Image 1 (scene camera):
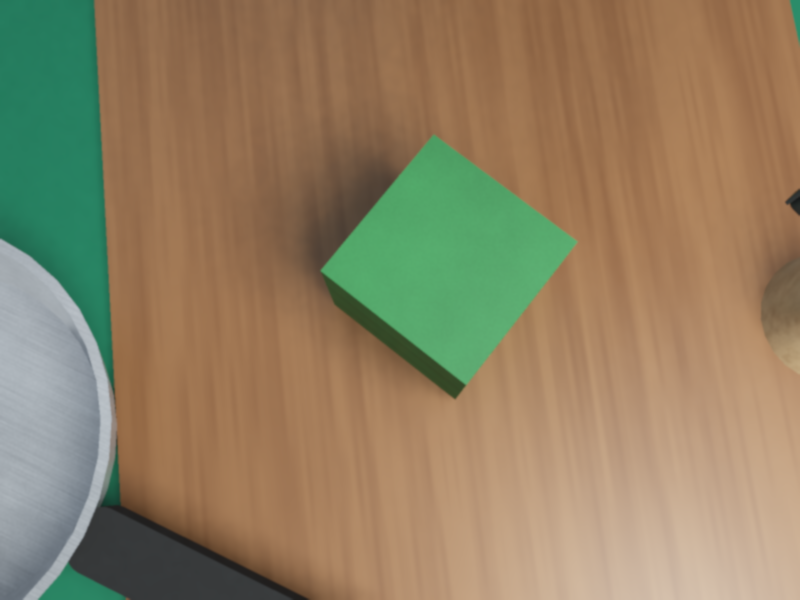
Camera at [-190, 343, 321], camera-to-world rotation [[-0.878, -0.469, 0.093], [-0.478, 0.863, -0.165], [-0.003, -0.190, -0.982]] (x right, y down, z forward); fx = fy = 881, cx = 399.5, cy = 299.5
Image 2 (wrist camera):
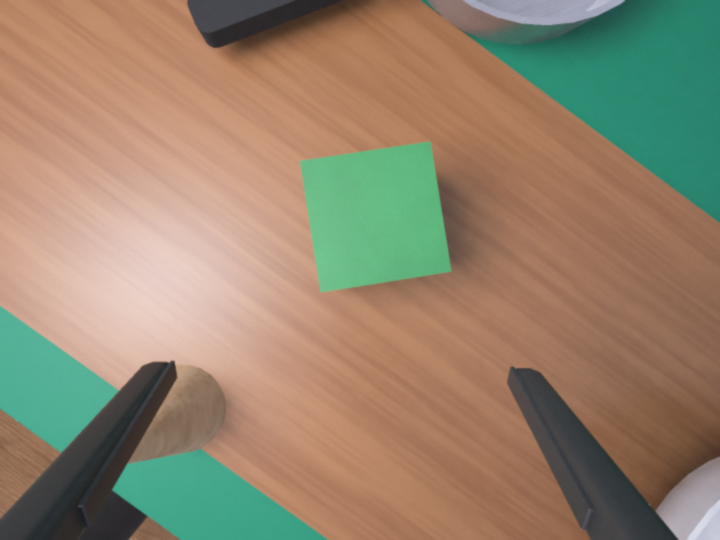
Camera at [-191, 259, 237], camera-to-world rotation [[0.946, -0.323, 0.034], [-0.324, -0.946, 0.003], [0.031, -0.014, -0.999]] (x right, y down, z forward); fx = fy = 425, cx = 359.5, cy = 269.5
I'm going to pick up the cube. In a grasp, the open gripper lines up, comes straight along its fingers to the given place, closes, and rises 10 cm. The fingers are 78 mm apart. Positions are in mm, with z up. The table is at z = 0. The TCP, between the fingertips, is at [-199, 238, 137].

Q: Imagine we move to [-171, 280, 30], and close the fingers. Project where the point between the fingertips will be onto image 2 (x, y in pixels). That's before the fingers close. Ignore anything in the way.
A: [372, 222]

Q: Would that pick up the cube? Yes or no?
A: Yes
